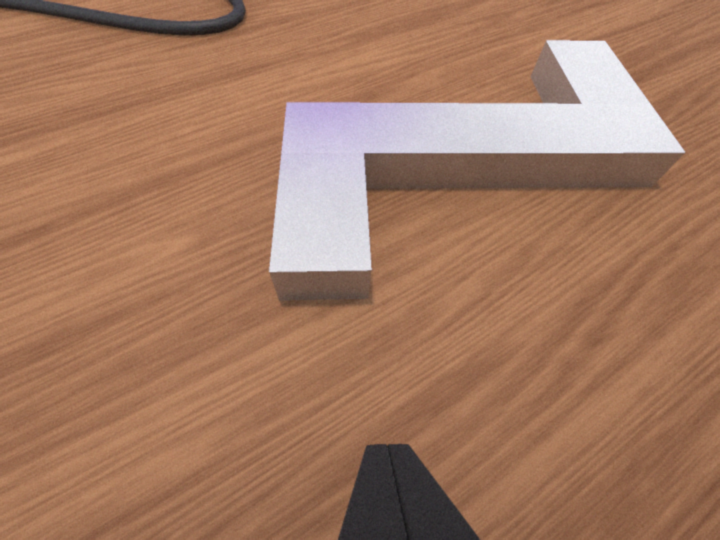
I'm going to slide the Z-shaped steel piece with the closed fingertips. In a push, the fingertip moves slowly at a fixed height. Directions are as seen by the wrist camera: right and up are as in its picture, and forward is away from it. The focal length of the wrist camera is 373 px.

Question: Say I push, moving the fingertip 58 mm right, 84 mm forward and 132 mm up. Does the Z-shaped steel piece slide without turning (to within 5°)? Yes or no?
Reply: Yes

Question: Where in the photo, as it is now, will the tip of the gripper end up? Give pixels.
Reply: (497, 79)

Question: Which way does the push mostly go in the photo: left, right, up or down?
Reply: up

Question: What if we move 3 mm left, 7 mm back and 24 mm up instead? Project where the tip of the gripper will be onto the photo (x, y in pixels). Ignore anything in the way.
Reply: (378, 357)

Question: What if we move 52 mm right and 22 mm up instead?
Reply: (600, 360)

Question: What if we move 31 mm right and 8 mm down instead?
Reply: (514, 483)

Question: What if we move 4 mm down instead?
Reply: (387, 466)

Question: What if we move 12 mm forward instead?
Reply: (384, 429)
